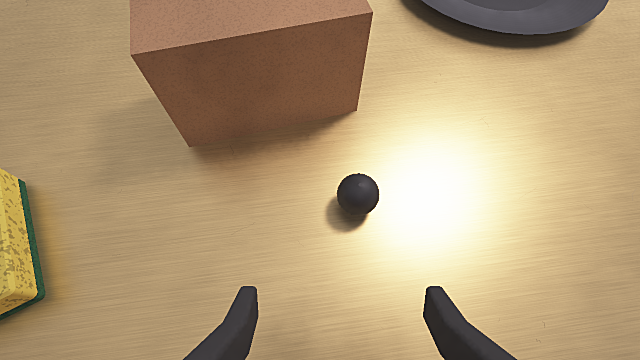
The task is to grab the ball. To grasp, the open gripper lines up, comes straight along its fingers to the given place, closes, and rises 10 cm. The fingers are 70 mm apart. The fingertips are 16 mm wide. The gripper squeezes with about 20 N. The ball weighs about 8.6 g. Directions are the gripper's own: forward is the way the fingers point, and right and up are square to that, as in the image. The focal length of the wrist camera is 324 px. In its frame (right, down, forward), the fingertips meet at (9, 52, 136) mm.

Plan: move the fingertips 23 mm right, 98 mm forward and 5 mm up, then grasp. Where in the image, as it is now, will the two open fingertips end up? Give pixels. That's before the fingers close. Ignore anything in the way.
(314, 205) and (413, 205)

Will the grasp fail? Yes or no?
No
